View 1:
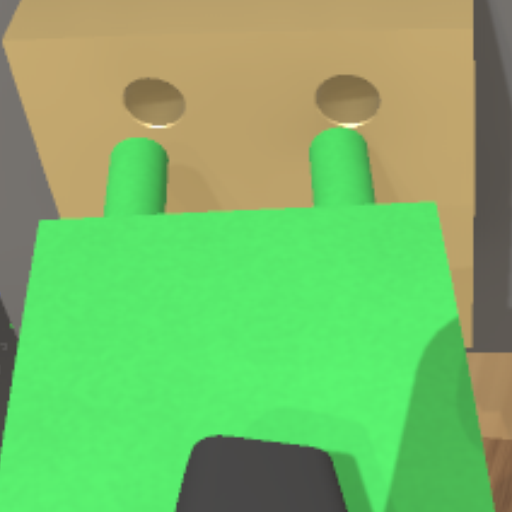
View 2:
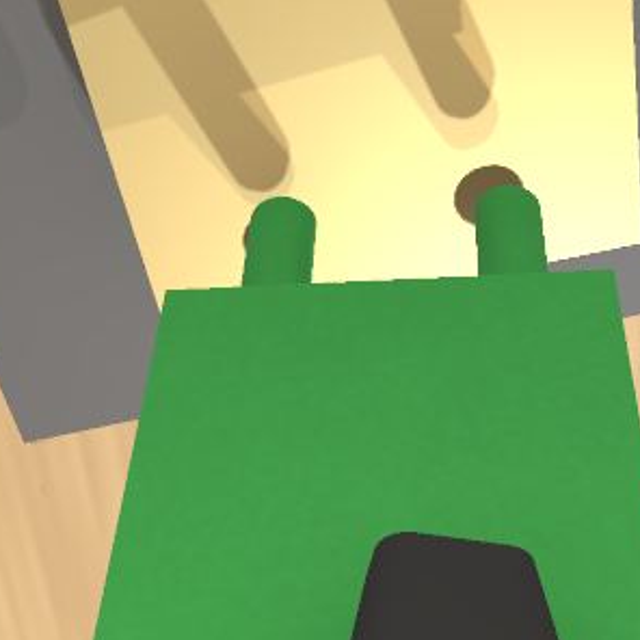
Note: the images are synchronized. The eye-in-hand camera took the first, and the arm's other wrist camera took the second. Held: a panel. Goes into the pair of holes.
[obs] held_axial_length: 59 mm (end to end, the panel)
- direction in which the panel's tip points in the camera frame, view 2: [0.00, -0.67, 0.74]
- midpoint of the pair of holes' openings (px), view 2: (384, 217)
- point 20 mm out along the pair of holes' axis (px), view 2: (419, 357)
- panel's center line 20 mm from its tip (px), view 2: (393, 381)
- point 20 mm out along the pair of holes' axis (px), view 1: (217, 257)
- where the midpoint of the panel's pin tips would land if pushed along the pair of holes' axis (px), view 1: (244, 124)
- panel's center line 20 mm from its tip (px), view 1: (240, 301)
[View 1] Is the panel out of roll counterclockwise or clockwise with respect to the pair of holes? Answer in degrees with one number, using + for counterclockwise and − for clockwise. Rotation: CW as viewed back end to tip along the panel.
-4
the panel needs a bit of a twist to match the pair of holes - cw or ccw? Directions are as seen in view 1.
ccw
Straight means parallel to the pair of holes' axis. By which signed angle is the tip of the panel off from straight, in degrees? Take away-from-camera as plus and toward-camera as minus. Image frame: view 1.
+7°
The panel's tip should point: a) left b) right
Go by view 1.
b
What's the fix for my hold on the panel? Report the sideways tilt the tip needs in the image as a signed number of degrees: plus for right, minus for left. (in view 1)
8°
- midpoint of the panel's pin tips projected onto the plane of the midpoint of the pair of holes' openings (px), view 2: (389, 189)
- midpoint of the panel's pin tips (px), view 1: (238, 151)
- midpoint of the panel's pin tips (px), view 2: (395, 213)
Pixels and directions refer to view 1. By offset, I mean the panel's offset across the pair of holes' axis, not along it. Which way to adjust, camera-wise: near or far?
Near.
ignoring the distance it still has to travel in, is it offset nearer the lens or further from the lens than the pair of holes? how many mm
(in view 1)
further from the lens, 3 mm
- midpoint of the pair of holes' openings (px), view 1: (249, 101)
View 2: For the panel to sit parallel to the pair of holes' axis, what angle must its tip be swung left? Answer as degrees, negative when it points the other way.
9
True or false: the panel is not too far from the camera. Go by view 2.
True
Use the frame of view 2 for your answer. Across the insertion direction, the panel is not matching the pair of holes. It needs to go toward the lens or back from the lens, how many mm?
Back from the lens, 3 mm.
